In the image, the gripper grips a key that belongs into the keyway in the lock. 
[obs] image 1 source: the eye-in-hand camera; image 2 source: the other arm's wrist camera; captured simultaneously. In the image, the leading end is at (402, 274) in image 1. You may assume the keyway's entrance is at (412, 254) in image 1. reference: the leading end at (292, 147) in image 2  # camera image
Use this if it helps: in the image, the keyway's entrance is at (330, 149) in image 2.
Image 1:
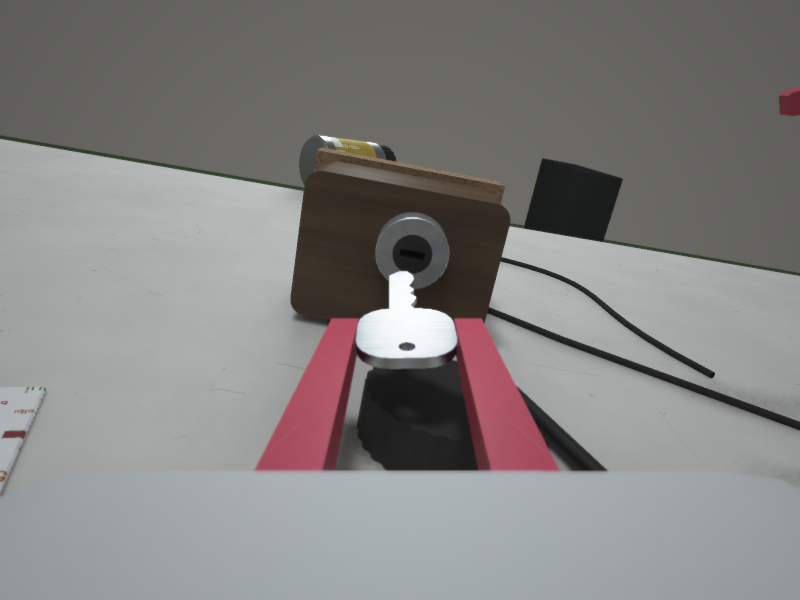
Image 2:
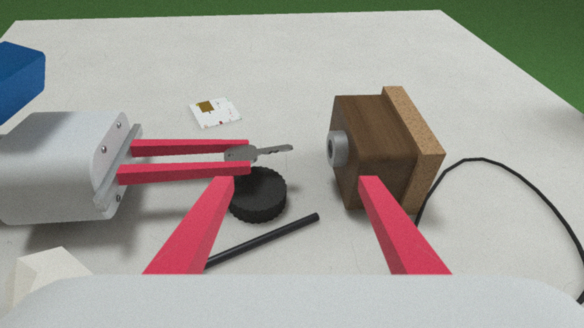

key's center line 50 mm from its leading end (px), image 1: (407, 363)
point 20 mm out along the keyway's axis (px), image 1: (413, 270)
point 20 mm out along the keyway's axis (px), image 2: (303, 150)
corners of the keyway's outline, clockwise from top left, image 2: (329, 143), (331, 151), (331, 154), (328, 146)
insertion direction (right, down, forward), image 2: [0.99, -0.04, 0.13]
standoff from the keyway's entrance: 27.5 mm
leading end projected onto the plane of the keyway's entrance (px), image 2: (329, 145)
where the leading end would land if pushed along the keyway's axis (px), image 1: (403, 252)
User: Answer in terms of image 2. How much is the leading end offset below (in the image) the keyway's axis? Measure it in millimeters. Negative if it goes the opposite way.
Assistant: -2.3
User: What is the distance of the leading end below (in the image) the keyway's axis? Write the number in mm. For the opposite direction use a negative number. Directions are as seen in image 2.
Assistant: -2.3
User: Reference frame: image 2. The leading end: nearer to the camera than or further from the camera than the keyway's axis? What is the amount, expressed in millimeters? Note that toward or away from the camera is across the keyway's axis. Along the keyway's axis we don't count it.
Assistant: further, 2.3 mm
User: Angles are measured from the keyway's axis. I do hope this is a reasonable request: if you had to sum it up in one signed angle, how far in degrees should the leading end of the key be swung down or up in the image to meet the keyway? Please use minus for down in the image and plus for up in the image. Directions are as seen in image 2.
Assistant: -7°
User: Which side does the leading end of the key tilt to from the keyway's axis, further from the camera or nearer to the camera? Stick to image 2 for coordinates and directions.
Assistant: nearer
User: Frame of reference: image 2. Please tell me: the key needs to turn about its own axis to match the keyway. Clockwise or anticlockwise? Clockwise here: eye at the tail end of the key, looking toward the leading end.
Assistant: clockwise
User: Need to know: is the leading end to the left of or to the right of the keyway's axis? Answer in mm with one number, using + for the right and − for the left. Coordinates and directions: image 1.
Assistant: -3.2
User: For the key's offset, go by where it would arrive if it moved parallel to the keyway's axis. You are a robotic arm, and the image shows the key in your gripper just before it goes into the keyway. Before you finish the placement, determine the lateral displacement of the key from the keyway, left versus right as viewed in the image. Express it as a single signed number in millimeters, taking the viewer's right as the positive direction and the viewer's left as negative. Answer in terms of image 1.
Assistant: -3.2 mm
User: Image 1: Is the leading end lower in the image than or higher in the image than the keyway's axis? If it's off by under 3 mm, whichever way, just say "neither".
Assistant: neither
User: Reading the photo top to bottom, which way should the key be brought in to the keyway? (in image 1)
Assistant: Toward the bottom
